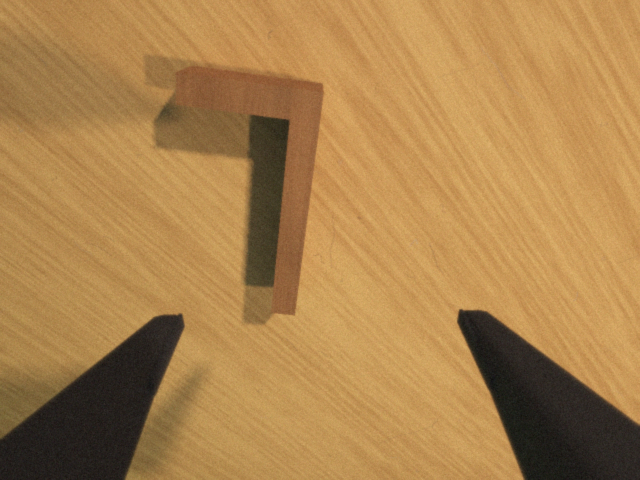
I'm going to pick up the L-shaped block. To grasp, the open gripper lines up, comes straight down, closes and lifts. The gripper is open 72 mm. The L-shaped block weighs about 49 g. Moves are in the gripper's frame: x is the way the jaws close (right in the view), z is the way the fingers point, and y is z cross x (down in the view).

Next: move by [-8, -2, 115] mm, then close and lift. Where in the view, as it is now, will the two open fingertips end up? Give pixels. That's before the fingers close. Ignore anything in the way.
[231, 171] and [375, 169]

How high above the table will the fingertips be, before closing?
34 mm

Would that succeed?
No

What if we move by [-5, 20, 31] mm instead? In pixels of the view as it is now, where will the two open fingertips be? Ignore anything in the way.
[204, 309] and [410, 306]

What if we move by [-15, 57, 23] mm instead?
[185, 403] and [377, 400]

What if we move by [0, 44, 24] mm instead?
[222, 374] and [421, 371]

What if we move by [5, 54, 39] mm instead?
[243, 365] and [422, 362]
